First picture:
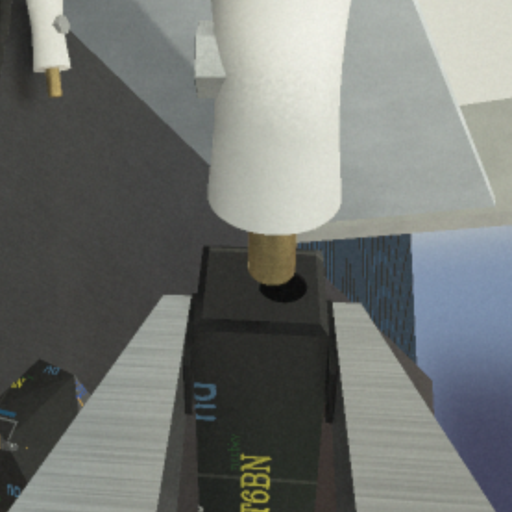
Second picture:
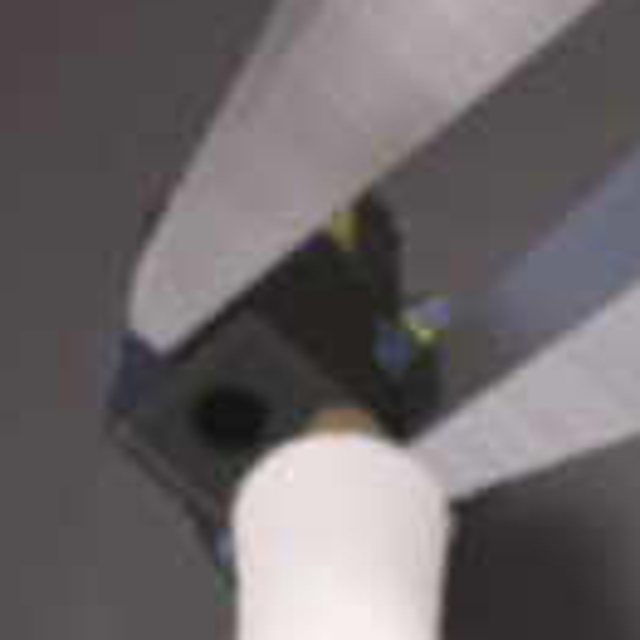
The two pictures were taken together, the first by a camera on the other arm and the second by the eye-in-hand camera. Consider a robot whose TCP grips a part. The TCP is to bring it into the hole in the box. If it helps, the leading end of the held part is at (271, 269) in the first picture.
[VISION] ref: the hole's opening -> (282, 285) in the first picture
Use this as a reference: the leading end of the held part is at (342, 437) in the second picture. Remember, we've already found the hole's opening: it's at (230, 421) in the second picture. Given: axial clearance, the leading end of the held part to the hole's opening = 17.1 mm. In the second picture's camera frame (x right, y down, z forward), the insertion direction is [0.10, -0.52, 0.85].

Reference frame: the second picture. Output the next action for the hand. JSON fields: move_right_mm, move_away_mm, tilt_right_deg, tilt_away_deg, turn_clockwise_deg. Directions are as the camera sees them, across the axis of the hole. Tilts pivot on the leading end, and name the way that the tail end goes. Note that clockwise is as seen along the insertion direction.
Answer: {"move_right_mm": -12.1, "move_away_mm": 10.0, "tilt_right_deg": 0, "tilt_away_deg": 0, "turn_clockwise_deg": 0}
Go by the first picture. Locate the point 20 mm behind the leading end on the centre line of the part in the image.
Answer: (274, 167)
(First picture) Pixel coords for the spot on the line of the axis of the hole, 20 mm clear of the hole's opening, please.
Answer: (286, 200)
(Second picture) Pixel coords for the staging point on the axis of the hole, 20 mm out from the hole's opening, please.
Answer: (219, 525)
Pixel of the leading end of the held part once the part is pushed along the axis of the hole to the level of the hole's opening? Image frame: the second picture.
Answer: (344, 352)
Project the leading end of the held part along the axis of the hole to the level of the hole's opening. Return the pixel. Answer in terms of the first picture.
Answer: (269, 345)
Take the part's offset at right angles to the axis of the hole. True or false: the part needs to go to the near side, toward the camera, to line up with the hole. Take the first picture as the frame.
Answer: False
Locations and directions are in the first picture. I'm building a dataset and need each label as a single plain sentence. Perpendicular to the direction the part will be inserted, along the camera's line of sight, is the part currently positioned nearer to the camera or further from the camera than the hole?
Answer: It is positioned nearer to the camera.
